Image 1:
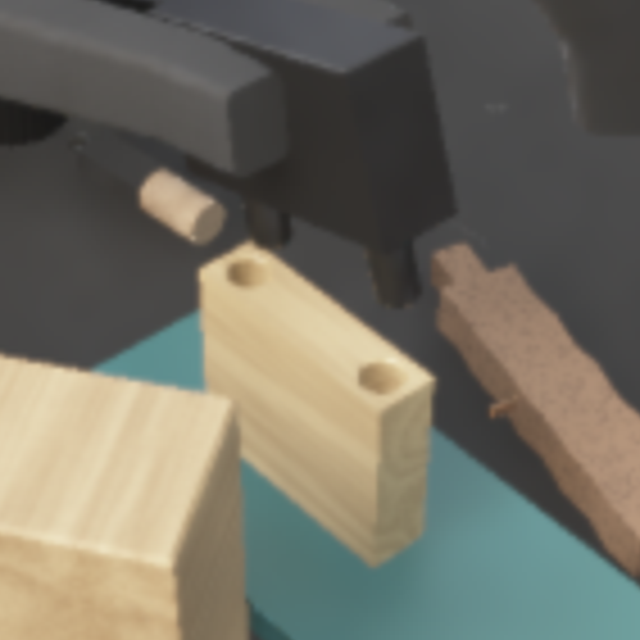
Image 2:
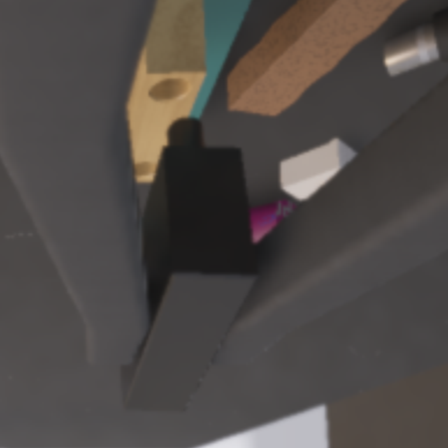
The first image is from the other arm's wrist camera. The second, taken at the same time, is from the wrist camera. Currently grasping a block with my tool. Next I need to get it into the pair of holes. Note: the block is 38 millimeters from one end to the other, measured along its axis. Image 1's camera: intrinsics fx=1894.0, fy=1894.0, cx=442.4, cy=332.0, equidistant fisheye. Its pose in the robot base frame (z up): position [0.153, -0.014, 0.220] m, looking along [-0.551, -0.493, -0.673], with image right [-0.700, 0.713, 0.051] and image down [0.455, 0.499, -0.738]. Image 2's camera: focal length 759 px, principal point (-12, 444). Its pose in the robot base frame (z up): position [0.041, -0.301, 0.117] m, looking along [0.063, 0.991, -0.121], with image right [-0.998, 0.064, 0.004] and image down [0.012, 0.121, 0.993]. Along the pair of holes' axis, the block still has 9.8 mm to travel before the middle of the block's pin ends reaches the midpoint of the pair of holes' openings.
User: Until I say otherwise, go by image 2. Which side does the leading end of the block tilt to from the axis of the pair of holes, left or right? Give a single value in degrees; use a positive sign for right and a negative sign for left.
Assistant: -2

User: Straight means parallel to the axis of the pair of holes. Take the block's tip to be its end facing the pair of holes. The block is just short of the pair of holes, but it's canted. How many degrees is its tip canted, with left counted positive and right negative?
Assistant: +2°

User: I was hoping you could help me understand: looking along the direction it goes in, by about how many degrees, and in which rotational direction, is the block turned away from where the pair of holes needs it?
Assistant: 2° clockwise

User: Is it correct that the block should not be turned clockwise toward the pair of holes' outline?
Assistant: Yes

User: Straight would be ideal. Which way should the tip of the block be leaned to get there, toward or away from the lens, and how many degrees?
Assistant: Toward the lens, 17°

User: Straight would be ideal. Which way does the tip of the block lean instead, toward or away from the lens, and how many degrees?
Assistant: Away from the lens, 17°

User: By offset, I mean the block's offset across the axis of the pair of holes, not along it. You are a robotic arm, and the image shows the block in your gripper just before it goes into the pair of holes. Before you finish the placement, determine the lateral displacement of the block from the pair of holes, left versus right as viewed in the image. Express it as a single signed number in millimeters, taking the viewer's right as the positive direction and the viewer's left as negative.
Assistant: +1.8 mm

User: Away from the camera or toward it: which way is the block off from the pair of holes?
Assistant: away

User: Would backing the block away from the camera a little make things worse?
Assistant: Yes
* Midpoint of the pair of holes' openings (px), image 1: (313, 322)
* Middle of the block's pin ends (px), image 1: (334, 269)
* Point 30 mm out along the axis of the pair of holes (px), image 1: (314, 153)
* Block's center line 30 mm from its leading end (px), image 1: (288, 73)
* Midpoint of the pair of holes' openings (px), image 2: (154, 134)
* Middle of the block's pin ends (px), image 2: (166, 186)
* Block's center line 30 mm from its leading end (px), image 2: (176, 317)
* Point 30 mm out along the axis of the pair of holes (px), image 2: (159, 284)
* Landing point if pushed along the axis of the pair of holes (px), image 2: (164, 139)
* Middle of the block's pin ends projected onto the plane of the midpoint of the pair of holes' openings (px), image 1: (333, 321)

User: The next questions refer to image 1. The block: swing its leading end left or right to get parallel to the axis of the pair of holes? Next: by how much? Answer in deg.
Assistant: Left, 12 degrees

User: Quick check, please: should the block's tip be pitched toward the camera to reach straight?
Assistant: No
